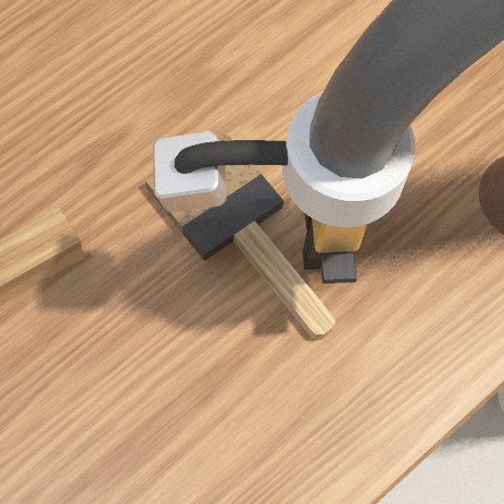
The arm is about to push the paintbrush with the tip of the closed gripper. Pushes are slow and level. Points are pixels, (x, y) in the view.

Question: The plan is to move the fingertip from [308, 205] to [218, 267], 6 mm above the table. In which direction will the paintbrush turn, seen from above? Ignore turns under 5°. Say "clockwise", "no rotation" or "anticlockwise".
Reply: clockwise
